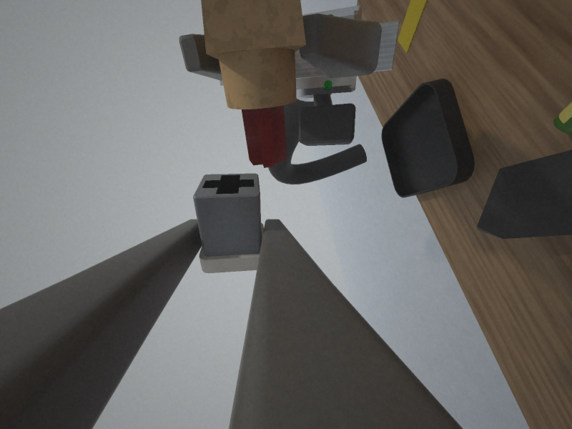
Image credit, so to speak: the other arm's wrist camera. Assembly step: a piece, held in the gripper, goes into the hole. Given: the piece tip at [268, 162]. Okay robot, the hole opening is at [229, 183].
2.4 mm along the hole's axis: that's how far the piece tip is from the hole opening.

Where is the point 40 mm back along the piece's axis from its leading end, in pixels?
[253, 28]

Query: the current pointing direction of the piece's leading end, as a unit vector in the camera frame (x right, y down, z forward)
[0.08, 0.85, 0.52]

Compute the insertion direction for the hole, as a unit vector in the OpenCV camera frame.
[-0.02, 0.87, 0.49]

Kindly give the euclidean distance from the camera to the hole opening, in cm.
7.5 cm

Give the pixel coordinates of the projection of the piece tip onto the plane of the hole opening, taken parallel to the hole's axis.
[268, 168]

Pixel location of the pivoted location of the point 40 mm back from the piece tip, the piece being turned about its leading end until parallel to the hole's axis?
[268, 28]

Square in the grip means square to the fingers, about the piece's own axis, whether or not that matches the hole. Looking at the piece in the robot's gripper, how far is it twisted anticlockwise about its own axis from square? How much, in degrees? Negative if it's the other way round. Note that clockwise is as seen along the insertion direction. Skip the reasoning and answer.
19

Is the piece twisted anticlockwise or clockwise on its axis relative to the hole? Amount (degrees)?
Clockwise, 2°

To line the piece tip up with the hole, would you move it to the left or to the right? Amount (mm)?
Left, 14 mm

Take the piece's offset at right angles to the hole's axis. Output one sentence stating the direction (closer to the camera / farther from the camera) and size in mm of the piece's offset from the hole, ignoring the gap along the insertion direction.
The piece is 15 mm farther from the camera.

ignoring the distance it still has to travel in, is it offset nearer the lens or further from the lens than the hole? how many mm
further from the lens, 15 mm

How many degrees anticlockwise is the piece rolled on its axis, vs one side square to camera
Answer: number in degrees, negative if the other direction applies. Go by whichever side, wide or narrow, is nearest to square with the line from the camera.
0

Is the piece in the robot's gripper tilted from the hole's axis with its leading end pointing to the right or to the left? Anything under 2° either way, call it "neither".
Right

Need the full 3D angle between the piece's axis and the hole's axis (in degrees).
6°
